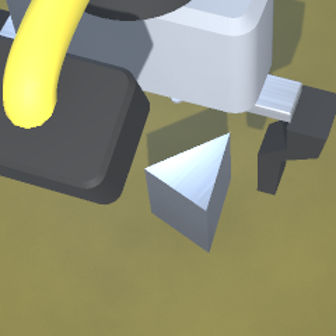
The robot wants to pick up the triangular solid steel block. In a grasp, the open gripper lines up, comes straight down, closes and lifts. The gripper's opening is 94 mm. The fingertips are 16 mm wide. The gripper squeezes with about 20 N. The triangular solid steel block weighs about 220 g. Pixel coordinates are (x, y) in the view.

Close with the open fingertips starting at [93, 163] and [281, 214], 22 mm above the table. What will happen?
It's held firmly, and lifts cleanly.
